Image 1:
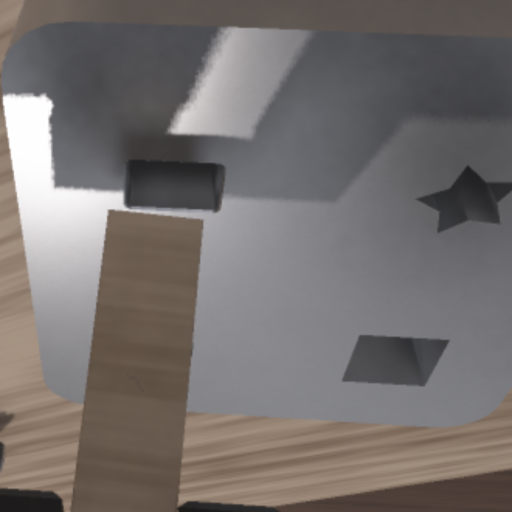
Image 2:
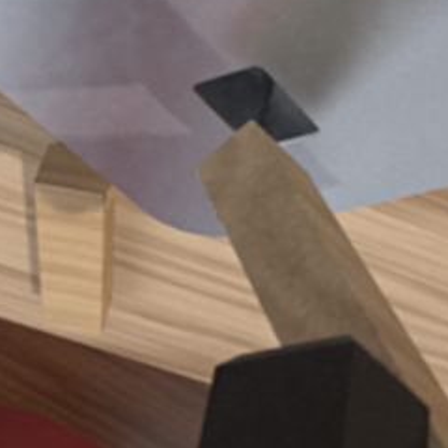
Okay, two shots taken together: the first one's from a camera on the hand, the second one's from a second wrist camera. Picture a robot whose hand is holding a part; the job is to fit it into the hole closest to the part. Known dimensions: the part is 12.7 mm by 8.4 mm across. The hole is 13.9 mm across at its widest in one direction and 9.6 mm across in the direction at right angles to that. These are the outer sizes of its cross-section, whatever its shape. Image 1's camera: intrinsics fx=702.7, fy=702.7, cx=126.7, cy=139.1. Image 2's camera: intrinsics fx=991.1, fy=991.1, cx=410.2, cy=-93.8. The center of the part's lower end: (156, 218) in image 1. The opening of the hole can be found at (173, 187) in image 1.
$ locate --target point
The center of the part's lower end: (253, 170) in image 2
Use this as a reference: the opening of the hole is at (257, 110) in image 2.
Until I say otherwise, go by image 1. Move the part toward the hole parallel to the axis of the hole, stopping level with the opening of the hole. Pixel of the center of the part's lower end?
(157, 183)
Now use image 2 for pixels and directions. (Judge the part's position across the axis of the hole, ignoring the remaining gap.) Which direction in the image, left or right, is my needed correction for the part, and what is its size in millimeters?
Left, 1.0 mm
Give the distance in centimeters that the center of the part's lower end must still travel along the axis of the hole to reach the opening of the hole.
0.69 cm
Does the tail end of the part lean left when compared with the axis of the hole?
No
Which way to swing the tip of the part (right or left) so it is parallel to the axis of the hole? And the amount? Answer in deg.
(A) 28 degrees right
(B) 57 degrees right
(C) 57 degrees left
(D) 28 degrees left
A
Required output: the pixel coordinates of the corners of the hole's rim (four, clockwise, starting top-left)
(191, 86), (259, 66), (320, 133), (256, 150)
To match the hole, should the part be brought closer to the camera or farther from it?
Closer
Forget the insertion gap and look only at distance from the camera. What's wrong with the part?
Too far from the camera.
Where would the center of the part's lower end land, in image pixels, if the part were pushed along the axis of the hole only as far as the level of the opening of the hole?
(263, 122)
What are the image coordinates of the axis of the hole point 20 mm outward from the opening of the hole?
(223, 264)
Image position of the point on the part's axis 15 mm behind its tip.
(302, 259)
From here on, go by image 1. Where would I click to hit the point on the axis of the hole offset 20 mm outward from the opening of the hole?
(170, 301)
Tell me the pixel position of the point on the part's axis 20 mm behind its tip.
(139, 370)
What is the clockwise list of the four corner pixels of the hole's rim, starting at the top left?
(125, 160), (224, 165), (218, 212), (125, 207)
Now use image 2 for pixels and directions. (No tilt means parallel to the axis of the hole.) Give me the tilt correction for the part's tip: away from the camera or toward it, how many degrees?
Toward the camera, 21°
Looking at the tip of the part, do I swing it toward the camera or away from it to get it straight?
Toward
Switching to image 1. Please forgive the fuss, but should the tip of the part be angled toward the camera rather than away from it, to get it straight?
No
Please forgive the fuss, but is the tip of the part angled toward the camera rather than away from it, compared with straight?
Yes
